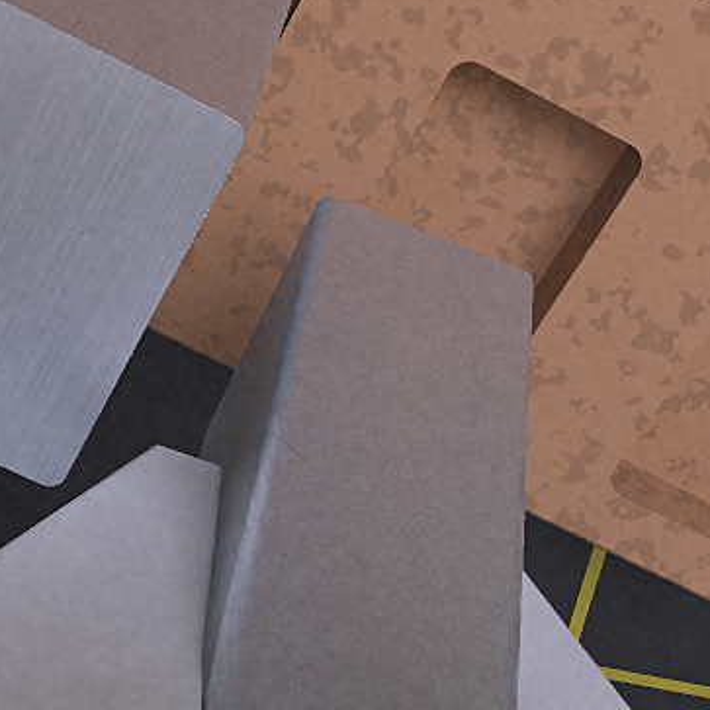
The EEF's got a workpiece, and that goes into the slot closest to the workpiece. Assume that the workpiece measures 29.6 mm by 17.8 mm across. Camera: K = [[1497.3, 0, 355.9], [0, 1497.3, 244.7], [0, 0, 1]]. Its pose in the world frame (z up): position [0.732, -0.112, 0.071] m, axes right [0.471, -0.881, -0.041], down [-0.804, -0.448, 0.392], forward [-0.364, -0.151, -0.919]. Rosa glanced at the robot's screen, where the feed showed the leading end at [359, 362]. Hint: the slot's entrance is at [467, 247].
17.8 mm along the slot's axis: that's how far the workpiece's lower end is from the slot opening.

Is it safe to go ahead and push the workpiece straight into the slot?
No. Swing the workpiece's back end 4° right and 15° toward the camera, pivoting on its leading end. Twist it 5° clockwise, as seen from its back end. Move the workpiece 9.2 mm right and 2.6 mm toward the camera. Then guide it straight in.
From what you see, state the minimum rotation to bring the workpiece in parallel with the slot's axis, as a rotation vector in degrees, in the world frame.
[-3, 16, 0]
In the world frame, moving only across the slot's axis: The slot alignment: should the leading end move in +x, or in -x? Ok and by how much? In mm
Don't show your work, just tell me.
+x, 6.7 mm
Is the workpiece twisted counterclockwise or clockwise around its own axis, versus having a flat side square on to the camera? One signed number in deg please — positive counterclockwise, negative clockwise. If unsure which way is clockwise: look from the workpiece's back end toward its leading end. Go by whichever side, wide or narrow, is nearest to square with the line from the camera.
-15
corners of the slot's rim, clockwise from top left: [460, 53], [650, 155], [474, 423], [295, 334]
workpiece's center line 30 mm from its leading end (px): [308, 672]
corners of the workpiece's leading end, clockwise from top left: [322, 191], [538, 275], [391, 507], [201, 439]
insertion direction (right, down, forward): [0.04, -0.39, 0.92]
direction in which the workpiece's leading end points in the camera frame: [0.11, -0.62, 0.78]
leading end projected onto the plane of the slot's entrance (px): [367, 272]
